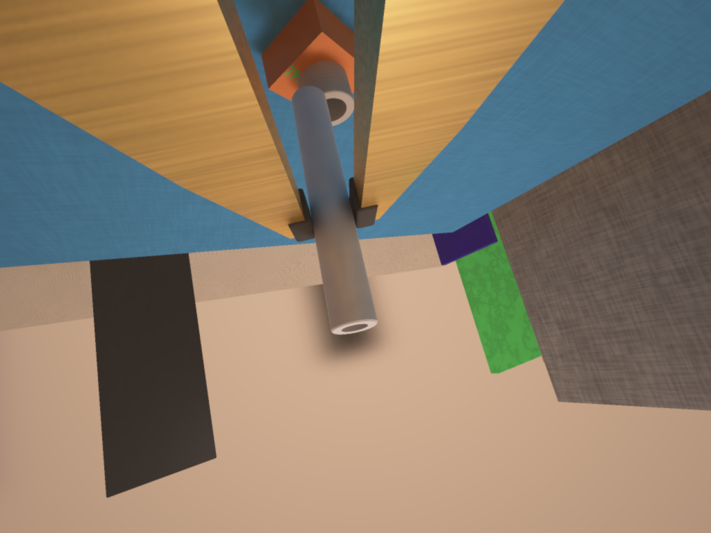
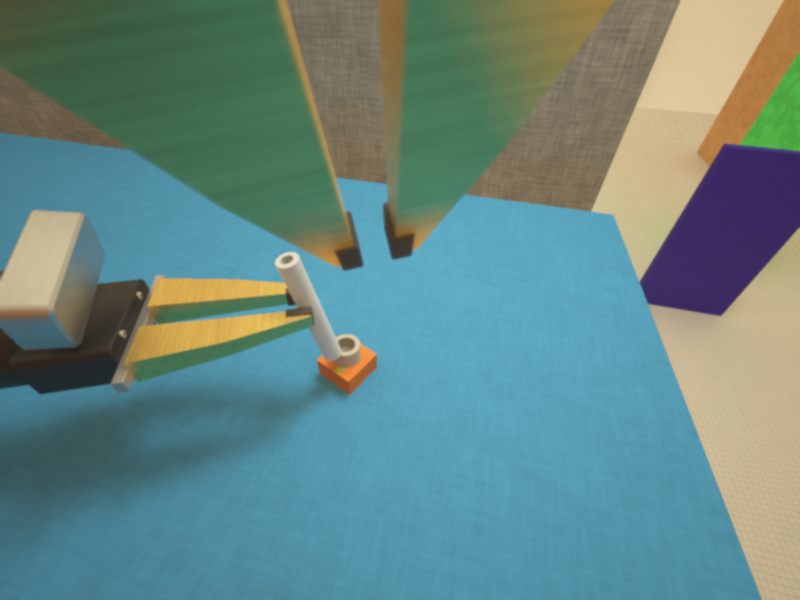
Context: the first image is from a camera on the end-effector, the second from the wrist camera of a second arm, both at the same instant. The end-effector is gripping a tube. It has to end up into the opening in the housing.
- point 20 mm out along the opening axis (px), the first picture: (339, 148)
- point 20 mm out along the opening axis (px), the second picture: (343, 328)
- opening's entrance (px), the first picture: (330, 110)
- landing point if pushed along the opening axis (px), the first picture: (307, 96)
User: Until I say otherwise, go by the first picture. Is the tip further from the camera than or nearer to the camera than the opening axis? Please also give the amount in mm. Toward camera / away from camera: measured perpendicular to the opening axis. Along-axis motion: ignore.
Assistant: nearer, 12 mm
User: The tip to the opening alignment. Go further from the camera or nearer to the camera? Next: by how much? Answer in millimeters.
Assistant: further, 12 mm
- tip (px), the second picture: (332, 353)
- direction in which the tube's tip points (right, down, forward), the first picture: [-0.20, -0.90, 0.39]
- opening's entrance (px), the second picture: (345, 344)
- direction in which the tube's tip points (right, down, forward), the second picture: [0.14, 0.67, 0.72]
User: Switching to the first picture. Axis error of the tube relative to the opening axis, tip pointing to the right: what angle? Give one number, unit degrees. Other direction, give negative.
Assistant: 1
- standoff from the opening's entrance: 3 mm
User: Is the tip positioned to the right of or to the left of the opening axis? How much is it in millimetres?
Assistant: left, 8 mm
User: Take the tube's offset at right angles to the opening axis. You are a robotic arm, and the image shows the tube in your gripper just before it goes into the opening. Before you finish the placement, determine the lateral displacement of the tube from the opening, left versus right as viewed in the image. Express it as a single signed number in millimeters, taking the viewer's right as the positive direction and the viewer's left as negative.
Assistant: -8 mm
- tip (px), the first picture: (309, 101)
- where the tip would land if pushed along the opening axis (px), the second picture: (332, 355)
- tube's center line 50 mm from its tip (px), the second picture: (312, 312)
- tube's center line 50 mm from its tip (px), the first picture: (328, 197)
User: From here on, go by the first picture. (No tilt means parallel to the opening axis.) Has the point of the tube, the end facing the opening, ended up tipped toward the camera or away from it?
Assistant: Away from it
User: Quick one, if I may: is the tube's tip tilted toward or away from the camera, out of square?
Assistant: Away
